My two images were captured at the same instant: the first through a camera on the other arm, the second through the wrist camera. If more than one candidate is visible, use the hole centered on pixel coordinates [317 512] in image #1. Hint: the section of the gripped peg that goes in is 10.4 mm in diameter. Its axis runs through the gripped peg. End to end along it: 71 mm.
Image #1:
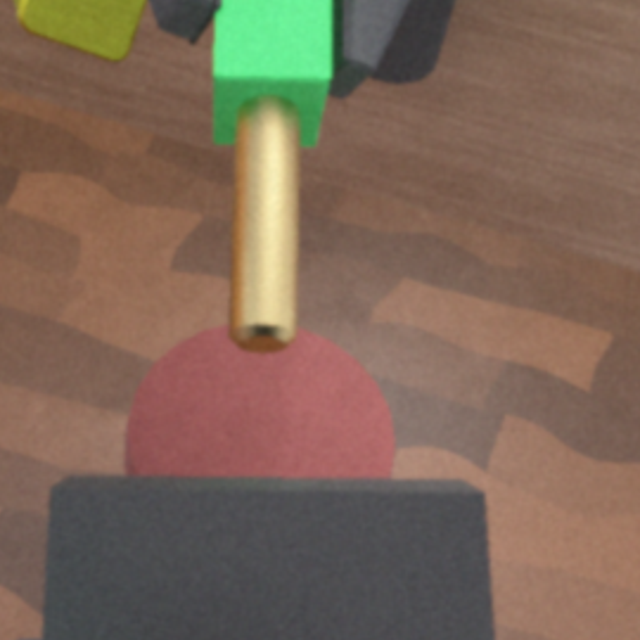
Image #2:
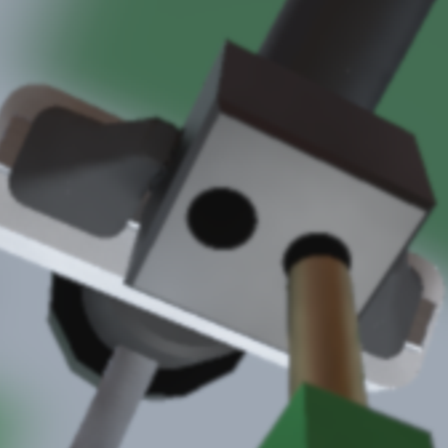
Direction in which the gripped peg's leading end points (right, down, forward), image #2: [-0.01, -0.56, 0.83]
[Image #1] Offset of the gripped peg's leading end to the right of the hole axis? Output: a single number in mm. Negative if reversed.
-7.5
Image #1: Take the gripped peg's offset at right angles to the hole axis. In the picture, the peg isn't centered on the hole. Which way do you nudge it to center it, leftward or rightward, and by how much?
Rightward, 7.5 mm
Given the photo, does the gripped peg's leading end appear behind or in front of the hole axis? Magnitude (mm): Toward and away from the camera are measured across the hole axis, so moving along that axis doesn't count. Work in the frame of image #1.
10.1 mm behind
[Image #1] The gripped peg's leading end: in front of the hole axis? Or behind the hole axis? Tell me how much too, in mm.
10.1 mm behind
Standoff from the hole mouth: 27.6 mm
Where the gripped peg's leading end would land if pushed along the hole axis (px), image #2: (313, 203)
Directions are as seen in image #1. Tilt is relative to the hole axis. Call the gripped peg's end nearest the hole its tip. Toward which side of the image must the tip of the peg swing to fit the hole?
Right
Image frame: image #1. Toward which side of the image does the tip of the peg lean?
Left
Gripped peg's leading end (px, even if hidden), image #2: (318, 280)
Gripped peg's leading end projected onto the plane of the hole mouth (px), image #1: (262, 525)
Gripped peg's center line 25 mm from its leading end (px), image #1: (265, 194)
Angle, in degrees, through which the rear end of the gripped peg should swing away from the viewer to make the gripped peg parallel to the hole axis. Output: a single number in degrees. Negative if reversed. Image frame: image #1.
+2
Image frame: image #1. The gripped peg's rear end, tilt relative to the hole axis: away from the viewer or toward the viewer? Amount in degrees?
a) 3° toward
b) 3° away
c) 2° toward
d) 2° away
c
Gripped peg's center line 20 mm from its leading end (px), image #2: (324, 358)
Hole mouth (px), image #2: (316, 262)
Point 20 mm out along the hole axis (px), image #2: (320, 320)
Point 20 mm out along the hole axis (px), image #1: (314, 368)
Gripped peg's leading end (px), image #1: (262, 345)
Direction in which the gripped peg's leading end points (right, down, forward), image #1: [-0.04, 0.98, -0.20]
